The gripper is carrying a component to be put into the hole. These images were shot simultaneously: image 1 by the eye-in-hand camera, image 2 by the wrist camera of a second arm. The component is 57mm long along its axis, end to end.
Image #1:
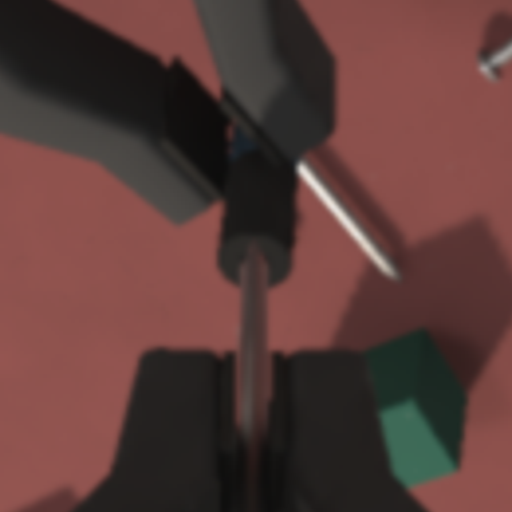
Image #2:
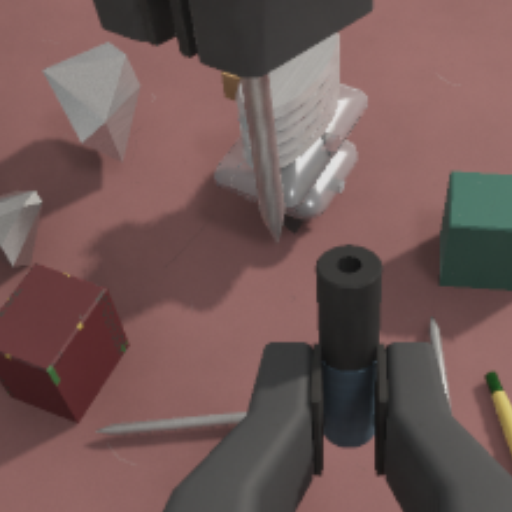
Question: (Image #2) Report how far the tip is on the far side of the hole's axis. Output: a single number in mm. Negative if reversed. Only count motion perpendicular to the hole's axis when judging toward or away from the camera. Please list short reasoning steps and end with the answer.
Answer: Image #2: tip at (276, 241), hole at (349, 264)
Image #1: tip at (254, 242), hole at (254, 263)
Let g be the gap along the axis, d the offset away from image #2's camera, and s the offset to the right in image #2
s ≈ -11.2 mm
In image #2 it looks 3.3 mm out along the axis: 0.76 g + 0.65 d + 0.03 s = 3.3
In image #1 it looks -0.3 mm across the axis (right is positive): 0.7 d - 0.71 s = -0.3
Solving: g = 14.9 mm, d = -11.8 mm
Answer: -11.8
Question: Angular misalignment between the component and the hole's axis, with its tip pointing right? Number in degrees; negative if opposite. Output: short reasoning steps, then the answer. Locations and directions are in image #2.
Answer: Tip at (276, 241)
20 mm back along its center line: (259, 114)
If it were straight, that would be at (266, 117)
The difference has a component of 6.7 px left
At about 7.86 px/mm, that's 6.7 / 7.86 = 0.9 mm
Its tail end leans asin(0.9 / 20) = 3° that way, so its tip points right
Answer: 3
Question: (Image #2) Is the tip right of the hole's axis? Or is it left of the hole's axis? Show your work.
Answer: Tip at (276, 241), hole at (349, 264)
Gap along the axis ≈ 14.7 mm
Pushed straight in, it lands at (283, 314)
Its miss has a component of 67.8 px left
Scale that way ≈ 6.08 px/mm
Offset = 67.8 / 6.08 = 11.2 mm
Answer: left
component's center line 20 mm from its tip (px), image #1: (253, 348)
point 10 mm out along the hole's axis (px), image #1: (250, 309)
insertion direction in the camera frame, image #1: [0.05, -0.73, 0.68]
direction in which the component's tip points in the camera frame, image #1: [0.00, -0.74, 0.68]
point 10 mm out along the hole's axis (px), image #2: (349, 216)
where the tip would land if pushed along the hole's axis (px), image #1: (261, 174)
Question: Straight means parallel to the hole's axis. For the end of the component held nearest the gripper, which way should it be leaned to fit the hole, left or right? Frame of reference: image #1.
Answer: left
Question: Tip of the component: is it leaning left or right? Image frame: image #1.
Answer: Left.
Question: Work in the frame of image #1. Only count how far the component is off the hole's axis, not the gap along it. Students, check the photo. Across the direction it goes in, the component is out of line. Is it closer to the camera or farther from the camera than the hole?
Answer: Closer
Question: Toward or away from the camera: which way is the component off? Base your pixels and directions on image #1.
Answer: Toward the camera
